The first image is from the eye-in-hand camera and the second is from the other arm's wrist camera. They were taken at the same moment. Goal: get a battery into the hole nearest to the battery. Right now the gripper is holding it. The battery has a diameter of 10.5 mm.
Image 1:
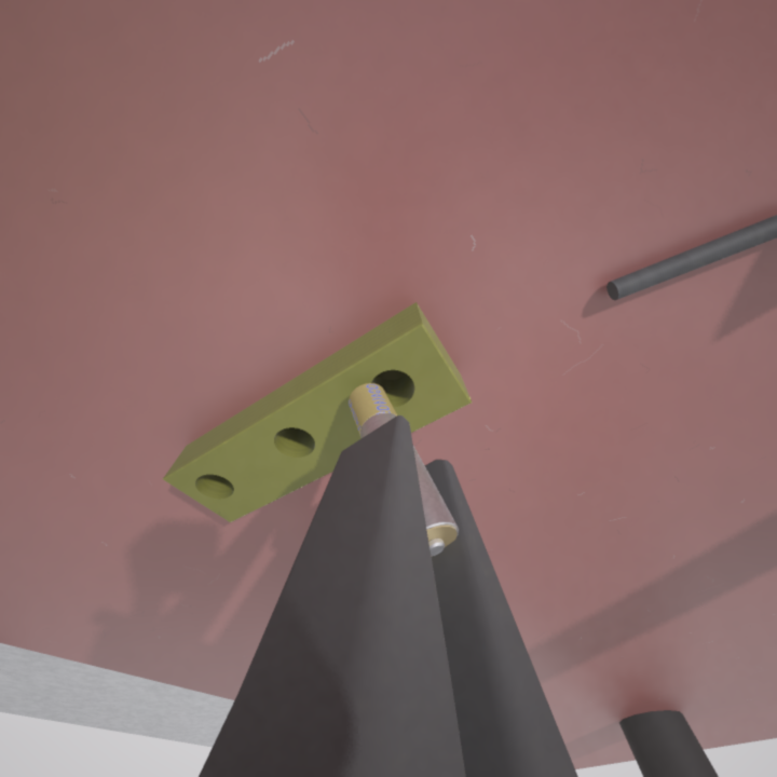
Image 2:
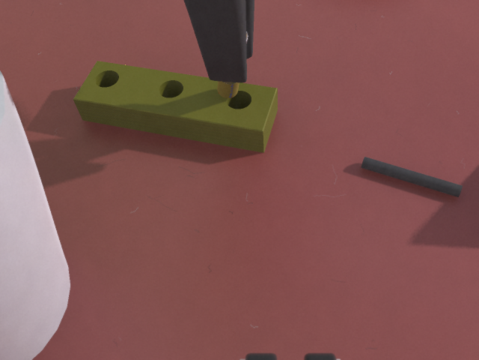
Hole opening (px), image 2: (238, 99)
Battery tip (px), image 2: (227, 89)

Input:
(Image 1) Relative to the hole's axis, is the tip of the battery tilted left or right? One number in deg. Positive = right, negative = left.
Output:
-16.5

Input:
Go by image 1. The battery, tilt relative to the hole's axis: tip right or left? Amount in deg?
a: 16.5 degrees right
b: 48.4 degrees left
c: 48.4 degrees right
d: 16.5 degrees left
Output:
d
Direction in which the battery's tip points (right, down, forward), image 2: [-0.10, 0.37, 0.92]
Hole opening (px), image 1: (392, 389)
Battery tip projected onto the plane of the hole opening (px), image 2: (227, 93)
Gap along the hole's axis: 3 mm

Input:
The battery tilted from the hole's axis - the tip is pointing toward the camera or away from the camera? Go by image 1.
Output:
Toward

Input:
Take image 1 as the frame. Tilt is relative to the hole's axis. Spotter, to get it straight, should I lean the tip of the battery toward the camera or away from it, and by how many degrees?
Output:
Away from the camera, 1.6°
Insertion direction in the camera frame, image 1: [-0.03, -0.55, 0.83]

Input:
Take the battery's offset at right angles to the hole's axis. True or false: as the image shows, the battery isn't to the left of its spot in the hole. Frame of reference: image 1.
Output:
False

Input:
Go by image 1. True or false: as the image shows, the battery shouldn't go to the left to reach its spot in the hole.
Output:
True
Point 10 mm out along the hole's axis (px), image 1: (393, 410)
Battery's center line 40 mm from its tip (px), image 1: (423, 523)

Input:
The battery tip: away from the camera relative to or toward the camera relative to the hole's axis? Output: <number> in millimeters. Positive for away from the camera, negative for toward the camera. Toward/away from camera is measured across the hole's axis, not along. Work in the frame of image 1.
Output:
1

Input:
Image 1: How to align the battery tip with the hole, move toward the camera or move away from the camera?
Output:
Toward
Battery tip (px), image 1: (366, 398)
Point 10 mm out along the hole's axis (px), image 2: (237, 85)
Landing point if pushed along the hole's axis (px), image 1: (367, 392)

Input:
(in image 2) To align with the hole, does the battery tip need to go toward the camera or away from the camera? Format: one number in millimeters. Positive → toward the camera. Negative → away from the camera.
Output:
5

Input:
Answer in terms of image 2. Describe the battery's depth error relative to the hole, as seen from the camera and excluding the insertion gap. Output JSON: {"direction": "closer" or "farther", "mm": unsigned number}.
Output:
{"direction": "farther", "mm": 5}
